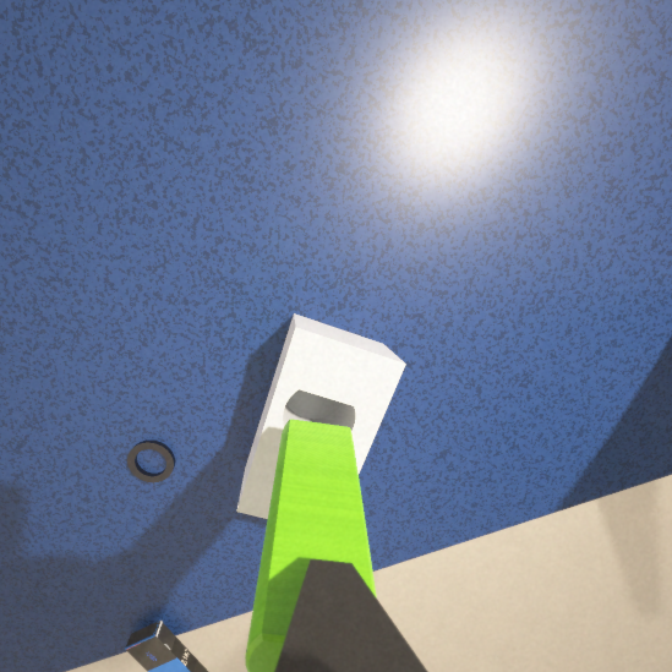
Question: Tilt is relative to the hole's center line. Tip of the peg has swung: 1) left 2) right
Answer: 2
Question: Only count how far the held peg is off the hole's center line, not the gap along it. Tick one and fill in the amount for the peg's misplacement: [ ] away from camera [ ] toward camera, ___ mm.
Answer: Away from camera, 3 mm
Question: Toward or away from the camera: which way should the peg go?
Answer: Toward the camera
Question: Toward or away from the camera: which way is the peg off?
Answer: Away from the camera
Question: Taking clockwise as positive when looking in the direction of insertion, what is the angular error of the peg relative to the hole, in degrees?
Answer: -10°
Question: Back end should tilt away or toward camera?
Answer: toward
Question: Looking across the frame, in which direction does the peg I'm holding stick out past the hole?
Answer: To the left.
